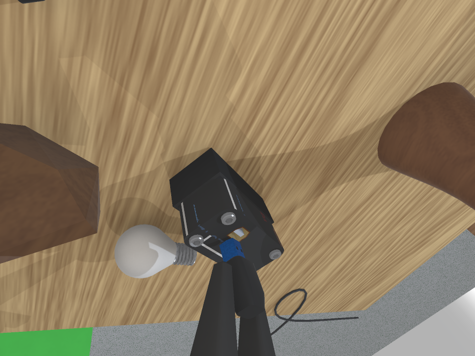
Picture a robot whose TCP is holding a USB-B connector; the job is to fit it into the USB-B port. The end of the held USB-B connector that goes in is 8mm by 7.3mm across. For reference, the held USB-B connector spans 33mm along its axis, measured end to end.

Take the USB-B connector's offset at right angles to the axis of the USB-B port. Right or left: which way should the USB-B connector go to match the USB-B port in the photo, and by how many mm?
Right, 5 mm

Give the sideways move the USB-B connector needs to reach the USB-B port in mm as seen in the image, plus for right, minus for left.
+5 mm

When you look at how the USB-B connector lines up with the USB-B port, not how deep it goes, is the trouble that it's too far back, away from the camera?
Yes

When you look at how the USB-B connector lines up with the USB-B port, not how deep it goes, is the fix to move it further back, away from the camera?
No

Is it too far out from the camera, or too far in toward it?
Too far out from the camera, 3 mm.
